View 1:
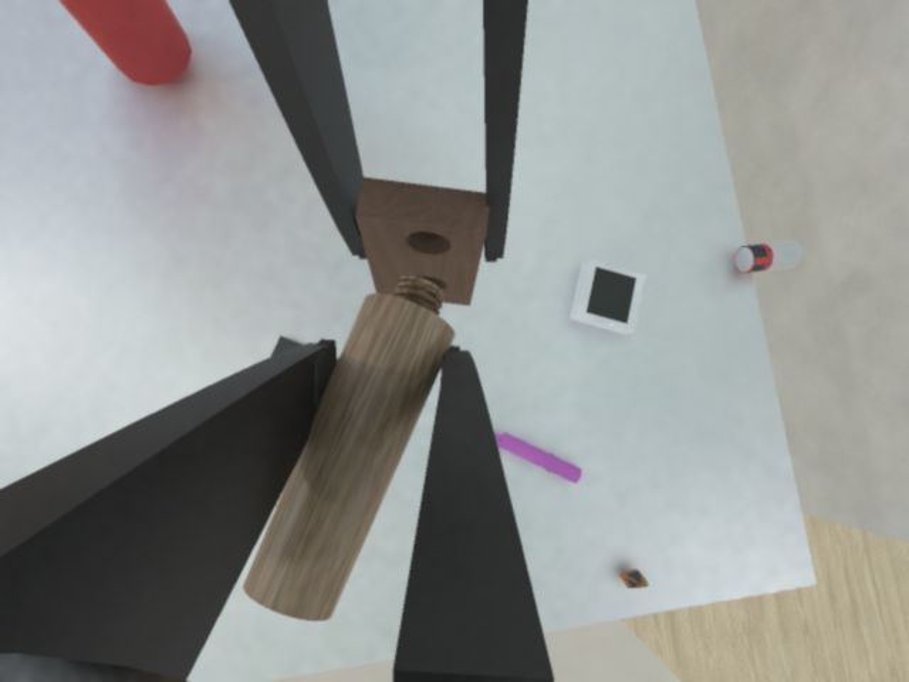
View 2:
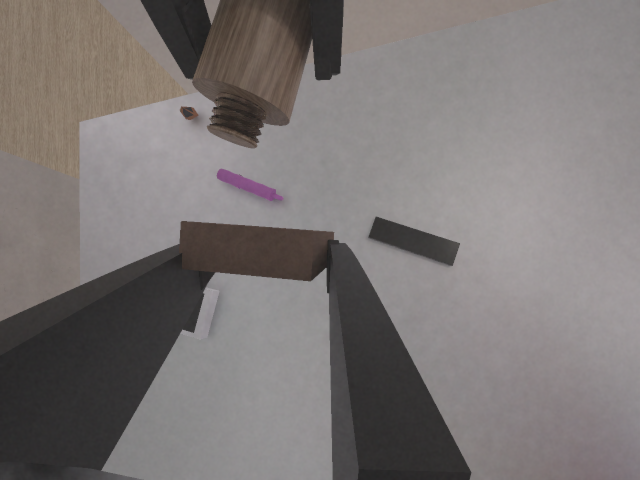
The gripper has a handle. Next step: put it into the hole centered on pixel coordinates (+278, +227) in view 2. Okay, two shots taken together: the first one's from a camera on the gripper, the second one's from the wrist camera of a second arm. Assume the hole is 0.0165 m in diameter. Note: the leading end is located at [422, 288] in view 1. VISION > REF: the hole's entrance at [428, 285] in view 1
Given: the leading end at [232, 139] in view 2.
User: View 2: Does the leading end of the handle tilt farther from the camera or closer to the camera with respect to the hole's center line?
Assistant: Farther

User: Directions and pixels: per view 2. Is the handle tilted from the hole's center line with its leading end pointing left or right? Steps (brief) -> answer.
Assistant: Leading end at [232, 139]
30 mm back along its center line: [261, 42]
If it were straight, that would be at [238, 39]
The difference has a component of 23.8 px right
At about 3.45 px/mm, that's 23.8 / 3.45 = 6.9 mm
Its back end leans asin(6.9 / 30) = 13° that way, so its leading end points left
Final answer: Left

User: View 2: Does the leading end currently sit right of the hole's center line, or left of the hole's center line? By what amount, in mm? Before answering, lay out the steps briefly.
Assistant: Leading end at [232, 139], hole at [278, 227]
Gap along the axis ≈ 26.0 mm
Pushed straight in, it lands at [226, 224]
Its miss has a component of 49.8 px left
Scale that way ≈ 2.61 px/mm
Offset = 49.8 / 2.61 = 19.1 mm
Final answer: 19.1 mm left

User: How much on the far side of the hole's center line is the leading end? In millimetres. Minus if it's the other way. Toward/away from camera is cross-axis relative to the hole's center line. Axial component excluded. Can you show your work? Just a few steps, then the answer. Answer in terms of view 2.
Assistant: View 2: leading end at [232, 139], hole at [278, 227]
View 1: leading end at [422, 288], hole at [428, 285]
Let g be the gap along the axis, d the offset away from view 2's camera, and s the offset to the right in view 2
s ≈ -19.1 mm
In view 2 it looks 25.9 mm out along the axis: 1.0 g = 25.9
In view 1 it looks 1.0 mm out along the axis: 0.91 g + 0.39 d + 0.16 s = 1.0
Solving: g = 25.9 mm, d = -50.0 mm
Final answer: -50.0
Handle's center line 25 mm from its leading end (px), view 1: [391, 360]
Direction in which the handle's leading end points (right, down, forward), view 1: [0.35, -0.89, 0.30]
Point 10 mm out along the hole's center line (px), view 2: [280, 206]
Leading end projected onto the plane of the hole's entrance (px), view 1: [433, 217]
